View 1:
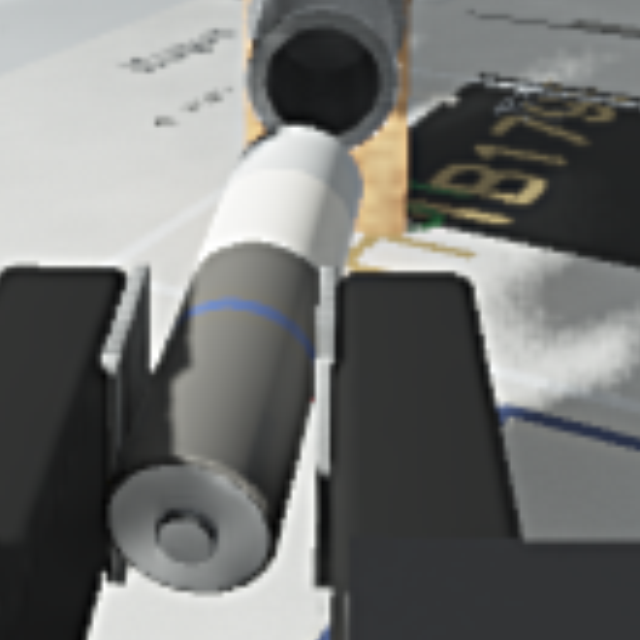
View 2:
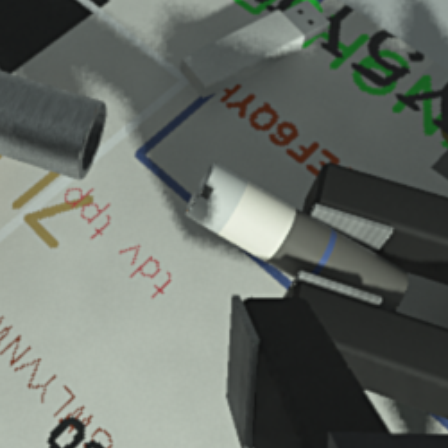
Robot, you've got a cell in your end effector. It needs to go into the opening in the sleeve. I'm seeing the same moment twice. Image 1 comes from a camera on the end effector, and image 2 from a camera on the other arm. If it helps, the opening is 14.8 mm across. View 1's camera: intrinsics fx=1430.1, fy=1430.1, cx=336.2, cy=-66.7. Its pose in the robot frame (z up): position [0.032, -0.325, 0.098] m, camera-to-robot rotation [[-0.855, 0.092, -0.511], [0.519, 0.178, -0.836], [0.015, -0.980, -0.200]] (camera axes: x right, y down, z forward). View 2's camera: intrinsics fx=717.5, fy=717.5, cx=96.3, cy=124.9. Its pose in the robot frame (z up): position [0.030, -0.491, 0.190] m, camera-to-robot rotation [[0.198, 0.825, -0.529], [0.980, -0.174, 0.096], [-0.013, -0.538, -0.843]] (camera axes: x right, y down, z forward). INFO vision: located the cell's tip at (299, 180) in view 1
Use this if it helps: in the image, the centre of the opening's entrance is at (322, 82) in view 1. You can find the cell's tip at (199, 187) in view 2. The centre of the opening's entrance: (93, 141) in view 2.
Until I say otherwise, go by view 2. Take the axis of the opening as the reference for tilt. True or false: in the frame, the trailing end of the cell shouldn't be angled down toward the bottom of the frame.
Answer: True
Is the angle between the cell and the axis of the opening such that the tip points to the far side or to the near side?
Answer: near side
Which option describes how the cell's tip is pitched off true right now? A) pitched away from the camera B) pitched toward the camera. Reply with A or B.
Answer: B
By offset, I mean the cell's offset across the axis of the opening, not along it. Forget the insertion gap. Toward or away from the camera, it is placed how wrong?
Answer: Too far away from the camera
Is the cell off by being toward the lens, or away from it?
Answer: Away from the lens, 1 mm.
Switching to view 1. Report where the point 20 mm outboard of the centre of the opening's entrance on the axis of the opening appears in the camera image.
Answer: (319, 135)
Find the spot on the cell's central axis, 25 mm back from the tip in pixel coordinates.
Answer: (253, 325)
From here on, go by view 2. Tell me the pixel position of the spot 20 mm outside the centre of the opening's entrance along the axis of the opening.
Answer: (172, 166)
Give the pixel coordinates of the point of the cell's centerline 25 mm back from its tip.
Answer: (293, 242)
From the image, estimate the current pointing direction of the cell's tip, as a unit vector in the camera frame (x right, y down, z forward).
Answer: [-0.86, -0.50, 0.09]
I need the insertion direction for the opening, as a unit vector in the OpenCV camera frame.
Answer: [-0.94, -0.29, 0.20]
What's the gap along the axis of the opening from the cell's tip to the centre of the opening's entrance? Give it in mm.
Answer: 27 mm
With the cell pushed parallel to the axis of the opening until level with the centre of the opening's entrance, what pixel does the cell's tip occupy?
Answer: (90, 153)
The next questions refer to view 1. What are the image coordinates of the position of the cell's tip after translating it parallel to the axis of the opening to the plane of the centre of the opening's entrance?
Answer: (306, 102)
